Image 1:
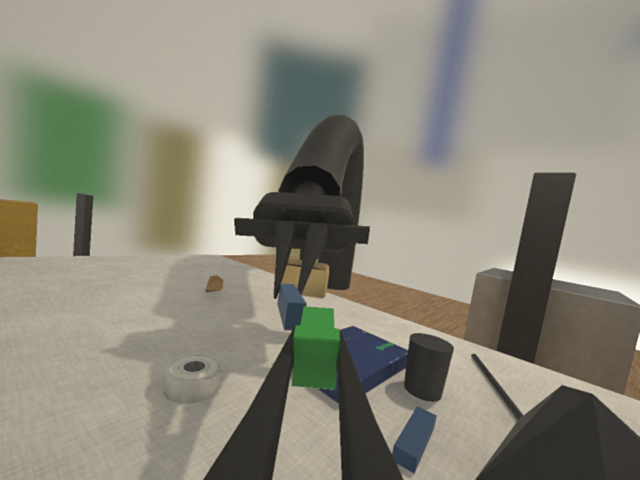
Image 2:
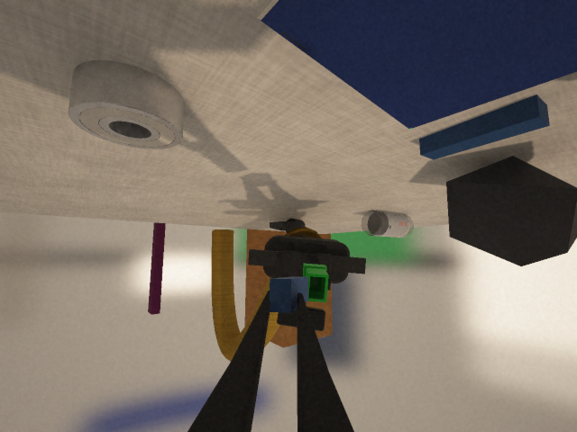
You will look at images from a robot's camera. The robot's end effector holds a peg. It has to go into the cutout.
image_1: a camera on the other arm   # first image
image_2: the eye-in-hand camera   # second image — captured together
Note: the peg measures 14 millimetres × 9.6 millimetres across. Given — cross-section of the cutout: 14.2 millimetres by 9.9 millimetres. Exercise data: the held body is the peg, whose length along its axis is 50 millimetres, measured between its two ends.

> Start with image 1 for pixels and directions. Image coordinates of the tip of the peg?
(295, 316)

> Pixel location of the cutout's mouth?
(317, 325)

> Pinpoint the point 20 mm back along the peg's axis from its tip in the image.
(290, 306)

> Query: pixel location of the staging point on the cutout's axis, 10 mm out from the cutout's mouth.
(318, 315)

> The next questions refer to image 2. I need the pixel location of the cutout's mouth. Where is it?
(317, 288)

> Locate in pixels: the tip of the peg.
(300, 288)

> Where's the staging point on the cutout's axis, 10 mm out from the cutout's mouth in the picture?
(318, 292)

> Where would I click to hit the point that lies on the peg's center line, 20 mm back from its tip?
(294, 290)

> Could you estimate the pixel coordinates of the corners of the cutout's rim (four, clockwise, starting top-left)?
(310, 276), (325, 277), (323, 299), (308, 298)

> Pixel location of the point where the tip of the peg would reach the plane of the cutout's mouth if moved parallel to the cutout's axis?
(300, 284)

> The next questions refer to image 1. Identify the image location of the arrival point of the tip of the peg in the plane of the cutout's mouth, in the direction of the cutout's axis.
(293, 326)

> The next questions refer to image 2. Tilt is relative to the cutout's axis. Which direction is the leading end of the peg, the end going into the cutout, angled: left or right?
right

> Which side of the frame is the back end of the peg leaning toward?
Left

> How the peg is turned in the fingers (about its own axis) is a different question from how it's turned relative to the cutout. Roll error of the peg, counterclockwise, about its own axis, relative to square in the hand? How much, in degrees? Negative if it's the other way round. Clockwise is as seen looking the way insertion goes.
4

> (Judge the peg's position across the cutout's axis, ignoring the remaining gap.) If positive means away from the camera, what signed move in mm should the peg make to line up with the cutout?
+4.8 mm

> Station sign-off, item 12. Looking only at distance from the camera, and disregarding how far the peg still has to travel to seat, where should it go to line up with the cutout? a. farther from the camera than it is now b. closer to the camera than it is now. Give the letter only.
a

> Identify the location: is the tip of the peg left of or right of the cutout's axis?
Left

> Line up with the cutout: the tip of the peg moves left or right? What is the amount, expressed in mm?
10.1 mm right

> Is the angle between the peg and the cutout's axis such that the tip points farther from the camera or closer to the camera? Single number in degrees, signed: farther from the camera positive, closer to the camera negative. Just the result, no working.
14

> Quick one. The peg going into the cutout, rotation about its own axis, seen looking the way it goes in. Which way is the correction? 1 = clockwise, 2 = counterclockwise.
1

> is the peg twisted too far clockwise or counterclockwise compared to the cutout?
counterclockwise
